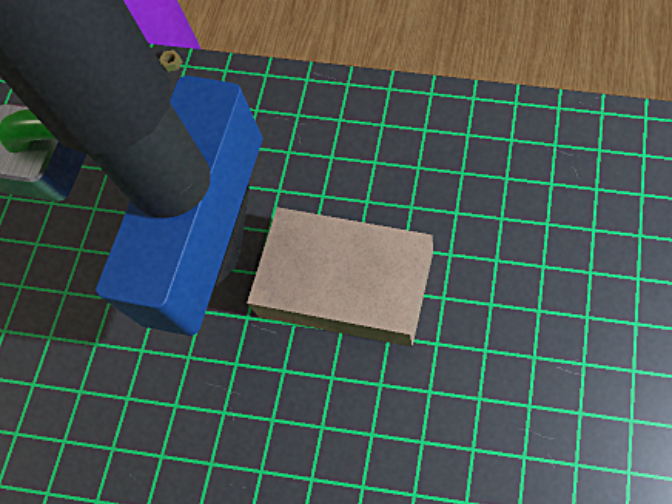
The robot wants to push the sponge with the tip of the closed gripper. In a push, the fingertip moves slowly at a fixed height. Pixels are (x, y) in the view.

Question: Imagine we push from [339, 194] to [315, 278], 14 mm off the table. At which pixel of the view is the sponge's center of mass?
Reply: [344, 276]

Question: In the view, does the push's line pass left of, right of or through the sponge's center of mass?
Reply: Left of it

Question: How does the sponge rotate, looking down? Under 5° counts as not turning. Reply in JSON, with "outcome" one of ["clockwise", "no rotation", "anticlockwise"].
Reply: {"outcome": "anticlockwise"}
